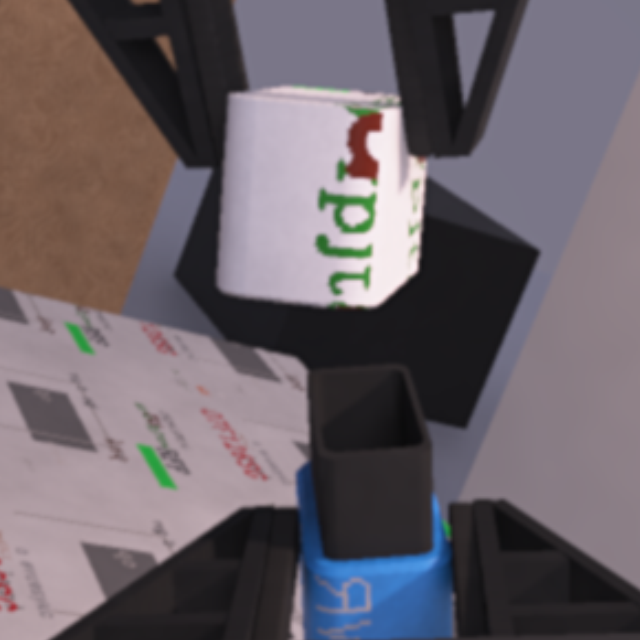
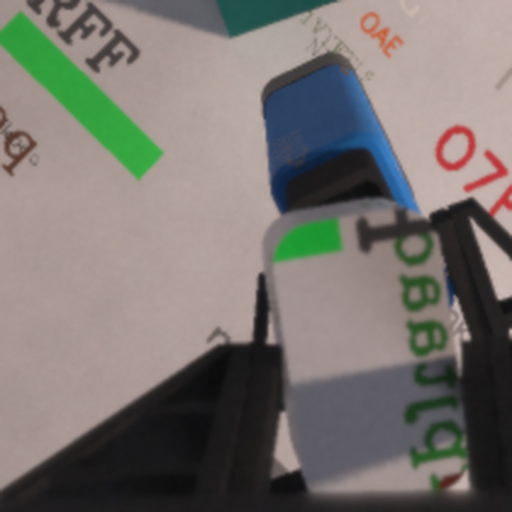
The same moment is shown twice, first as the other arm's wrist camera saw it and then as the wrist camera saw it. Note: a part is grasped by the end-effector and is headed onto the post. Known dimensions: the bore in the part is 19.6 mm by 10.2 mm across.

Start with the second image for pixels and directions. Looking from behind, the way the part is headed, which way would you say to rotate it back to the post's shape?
Counterclockwise.
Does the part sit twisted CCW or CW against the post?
It sits twisted 18° CW.
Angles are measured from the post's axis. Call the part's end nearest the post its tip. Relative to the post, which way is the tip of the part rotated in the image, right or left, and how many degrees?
Left, 5 degrees
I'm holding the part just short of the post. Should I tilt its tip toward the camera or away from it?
Toward the camera.
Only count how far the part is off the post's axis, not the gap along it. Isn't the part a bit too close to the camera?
No
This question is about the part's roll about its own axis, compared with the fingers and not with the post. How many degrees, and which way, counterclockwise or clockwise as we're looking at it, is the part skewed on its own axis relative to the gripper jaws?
8 degrees counterclockwise
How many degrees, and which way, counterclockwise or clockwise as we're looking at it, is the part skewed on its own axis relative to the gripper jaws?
8 degrees counterclockwise
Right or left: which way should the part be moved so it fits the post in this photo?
right
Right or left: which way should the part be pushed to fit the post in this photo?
It should be pushed to the right.
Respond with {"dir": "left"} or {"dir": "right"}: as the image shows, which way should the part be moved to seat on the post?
{"dir": "right"}
